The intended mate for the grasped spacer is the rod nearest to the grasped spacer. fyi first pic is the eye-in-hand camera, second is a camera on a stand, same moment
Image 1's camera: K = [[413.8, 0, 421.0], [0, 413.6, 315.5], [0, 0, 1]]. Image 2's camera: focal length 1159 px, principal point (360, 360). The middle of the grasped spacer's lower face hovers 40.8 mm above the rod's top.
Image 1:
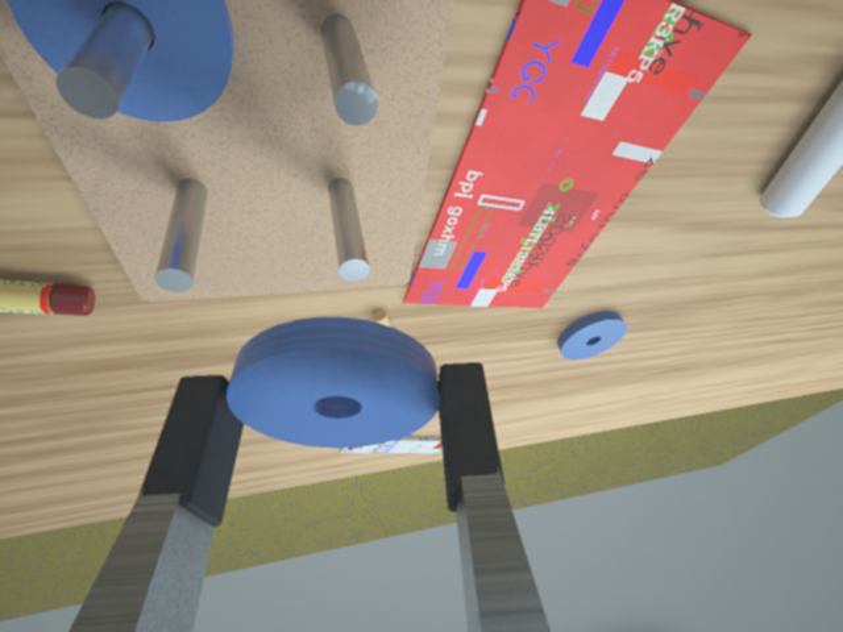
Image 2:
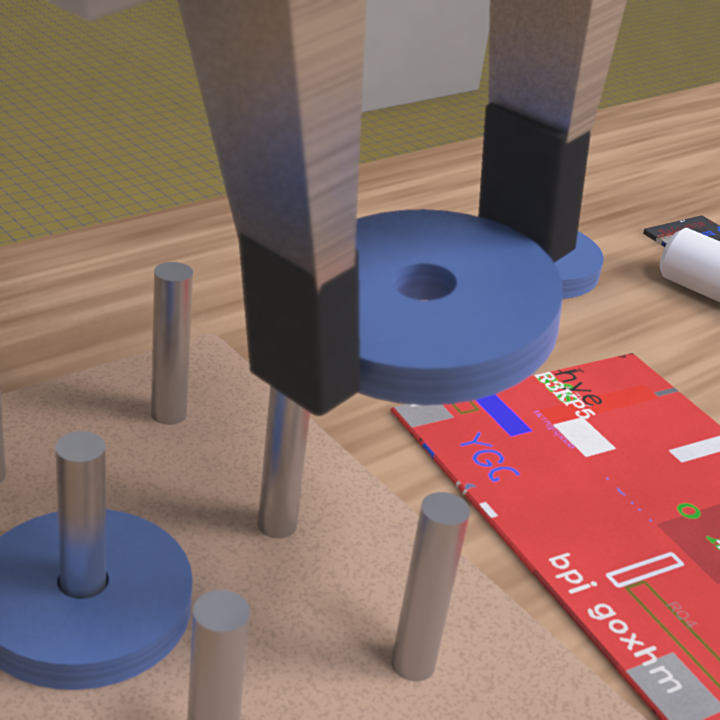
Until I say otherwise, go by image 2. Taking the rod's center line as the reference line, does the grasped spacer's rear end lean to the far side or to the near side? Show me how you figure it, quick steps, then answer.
If it were straight, the grasped spacer would be seen about 59° from end-on
It's seen about 53° from end-on
Its rear end leans 59 - 53 = 6° to the near side, so its leading end points to the far side
Answer: Near side
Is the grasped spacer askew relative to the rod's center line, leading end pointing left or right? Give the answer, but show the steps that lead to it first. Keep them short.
Leading end at (423, 318)
10 mm back along its center line: (425, 269)
If it were straight, that would be at (432, 266)
The difference has a component of 6.6 px left
At about 6.16 px/mm, that's 6.6 / 6.16 = 1.1 mm
Its rear end leans asin(1.1 / 10) = 6° that way, so its leading end points right
Answer: Right
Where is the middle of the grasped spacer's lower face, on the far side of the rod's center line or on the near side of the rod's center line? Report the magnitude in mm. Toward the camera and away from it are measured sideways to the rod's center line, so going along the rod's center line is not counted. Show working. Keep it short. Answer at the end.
Image 2: leading end at (423, 318), rod at (445, 508)
Image 1: leading end at (339, 377), rod at (354, 270)
Let g be the gap along the axis, d the offset away from image 2's camera, and s the offset to the right in image 2
s ≈ -10.1 mm
In image 2 it looks 30.1 mm out along the axis: 0.77 g + 0.64 d + 0.02 s = 30.1
In image 1 it looks 23.6 mm out along the axis: 0.7 g - 0.41 d + 0.58 s = 23.6
Solving: g = 41.0 mm, d = -1.9 mm
Answer: 1.9 mm to the near side
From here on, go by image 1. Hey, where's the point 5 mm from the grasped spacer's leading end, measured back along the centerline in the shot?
(338, 397)
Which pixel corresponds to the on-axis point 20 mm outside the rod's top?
(362, 321)
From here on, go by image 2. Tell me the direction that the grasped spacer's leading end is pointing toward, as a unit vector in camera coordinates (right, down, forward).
[0.01, 0.78, 0.63]
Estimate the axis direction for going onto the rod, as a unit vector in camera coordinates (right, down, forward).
[-0.12, 0.83, 0.55]
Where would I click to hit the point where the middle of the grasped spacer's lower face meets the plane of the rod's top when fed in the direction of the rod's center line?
(391, 503)
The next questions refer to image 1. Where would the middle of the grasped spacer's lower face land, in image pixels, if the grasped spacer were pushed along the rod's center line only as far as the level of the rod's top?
(326, 256)
